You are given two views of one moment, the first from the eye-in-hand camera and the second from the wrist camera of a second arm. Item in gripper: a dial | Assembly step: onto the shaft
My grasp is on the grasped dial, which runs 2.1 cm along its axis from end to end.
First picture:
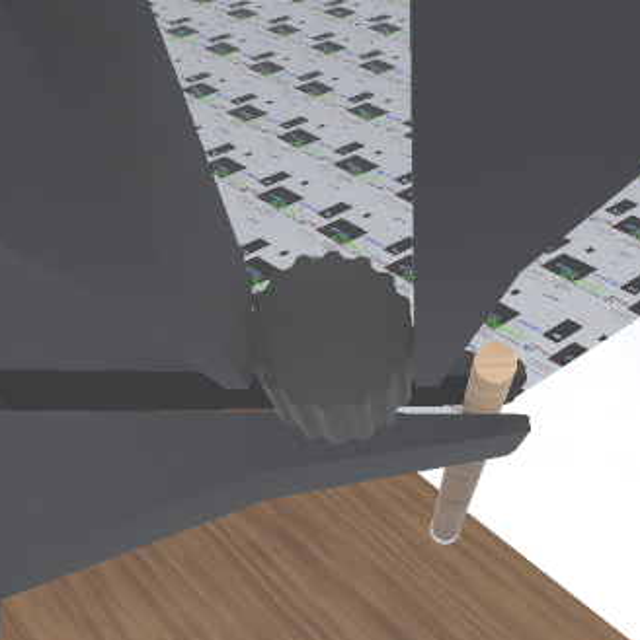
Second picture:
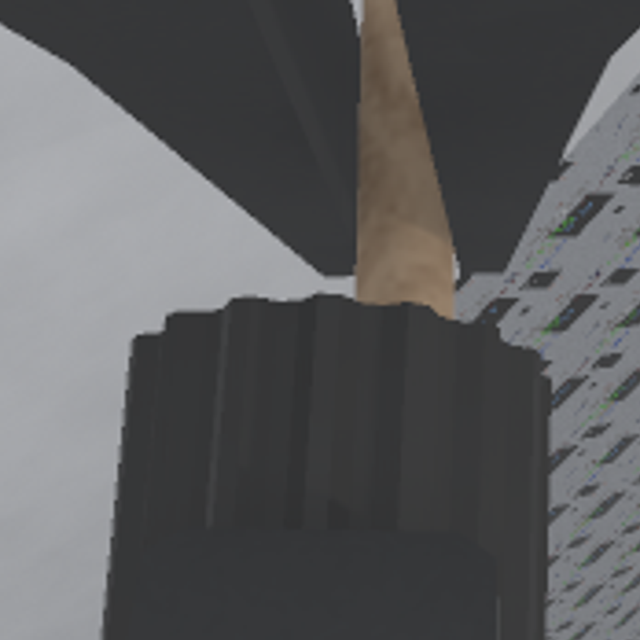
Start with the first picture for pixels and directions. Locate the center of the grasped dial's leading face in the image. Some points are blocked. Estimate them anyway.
x=340, y=371

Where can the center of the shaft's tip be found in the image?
x=495, y=362

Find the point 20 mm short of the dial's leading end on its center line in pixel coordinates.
x=330, y=330

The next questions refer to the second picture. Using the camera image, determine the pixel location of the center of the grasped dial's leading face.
x=342, y=374

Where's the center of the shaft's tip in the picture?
x=402, y=478

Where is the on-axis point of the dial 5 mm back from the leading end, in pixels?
x=337, y=452

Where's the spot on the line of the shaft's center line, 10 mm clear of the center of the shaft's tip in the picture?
x=400, y=611

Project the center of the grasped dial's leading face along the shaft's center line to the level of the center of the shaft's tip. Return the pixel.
x=342, y=363

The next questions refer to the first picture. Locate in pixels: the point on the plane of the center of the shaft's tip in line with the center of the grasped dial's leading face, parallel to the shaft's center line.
x=340, y=373

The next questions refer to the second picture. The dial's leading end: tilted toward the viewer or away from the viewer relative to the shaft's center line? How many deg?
Away, 1.6°

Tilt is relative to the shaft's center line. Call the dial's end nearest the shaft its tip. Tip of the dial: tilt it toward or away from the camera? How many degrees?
Toward, 1.6°

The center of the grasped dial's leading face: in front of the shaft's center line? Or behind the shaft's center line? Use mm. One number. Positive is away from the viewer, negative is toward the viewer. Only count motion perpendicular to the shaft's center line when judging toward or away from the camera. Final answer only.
-26

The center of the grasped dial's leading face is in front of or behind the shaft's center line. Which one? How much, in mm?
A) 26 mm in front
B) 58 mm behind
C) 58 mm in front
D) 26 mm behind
A

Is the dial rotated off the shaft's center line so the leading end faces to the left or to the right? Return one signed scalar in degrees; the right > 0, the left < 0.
1.9

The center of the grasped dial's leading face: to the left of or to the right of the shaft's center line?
Left

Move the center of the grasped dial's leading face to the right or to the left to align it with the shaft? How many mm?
Right, 4 mm
